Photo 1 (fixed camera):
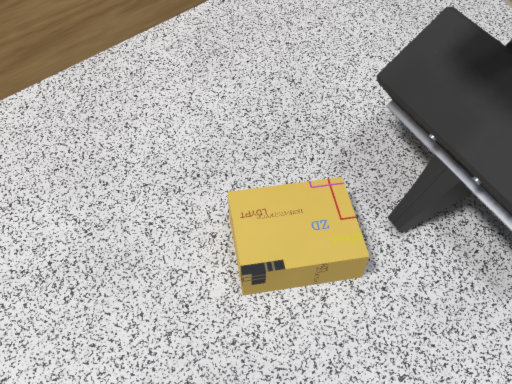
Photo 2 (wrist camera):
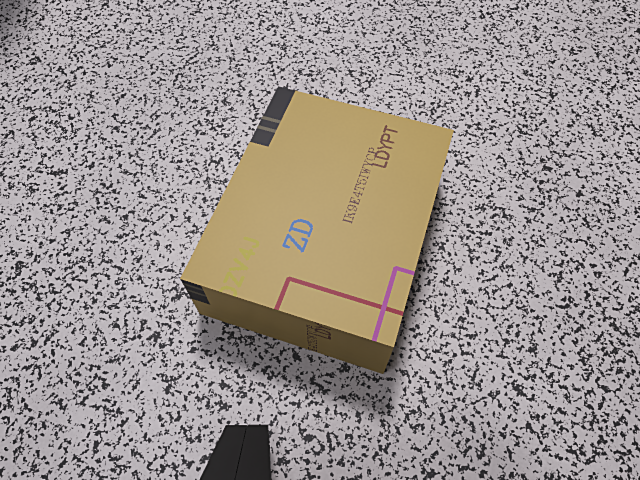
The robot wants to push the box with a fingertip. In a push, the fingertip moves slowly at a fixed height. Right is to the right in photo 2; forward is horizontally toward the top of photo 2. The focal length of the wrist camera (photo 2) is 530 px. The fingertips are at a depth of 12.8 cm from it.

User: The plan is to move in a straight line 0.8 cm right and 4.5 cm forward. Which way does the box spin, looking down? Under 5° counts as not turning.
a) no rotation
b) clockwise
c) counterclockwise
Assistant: b

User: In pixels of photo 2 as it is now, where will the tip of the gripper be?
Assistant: (285, 269)

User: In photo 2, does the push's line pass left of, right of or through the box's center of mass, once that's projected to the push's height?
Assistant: Left of it
